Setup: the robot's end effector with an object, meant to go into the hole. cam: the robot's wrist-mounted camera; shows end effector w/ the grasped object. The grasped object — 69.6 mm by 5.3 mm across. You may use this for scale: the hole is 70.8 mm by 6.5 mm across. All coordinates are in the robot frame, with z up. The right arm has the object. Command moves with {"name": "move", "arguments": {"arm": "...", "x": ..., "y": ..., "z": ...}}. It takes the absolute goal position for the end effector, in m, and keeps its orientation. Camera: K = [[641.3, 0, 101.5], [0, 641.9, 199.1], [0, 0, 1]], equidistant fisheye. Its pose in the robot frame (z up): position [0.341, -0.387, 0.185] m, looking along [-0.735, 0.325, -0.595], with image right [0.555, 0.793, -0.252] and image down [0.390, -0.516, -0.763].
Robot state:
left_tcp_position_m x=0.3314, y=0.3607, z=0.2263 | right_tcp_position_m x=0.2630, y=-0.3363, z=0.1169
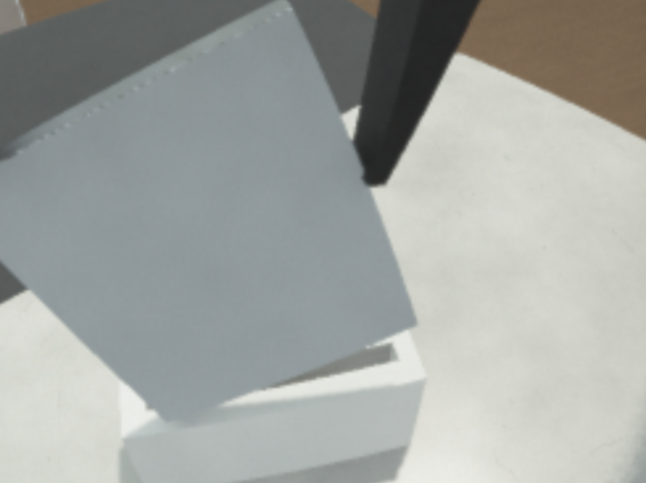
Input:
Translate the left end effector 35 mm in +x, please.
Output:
{"name": "move", "arguments": {"arm": "left", "x": 0.3664, "y": 0.3607, "z": 0.2263}}
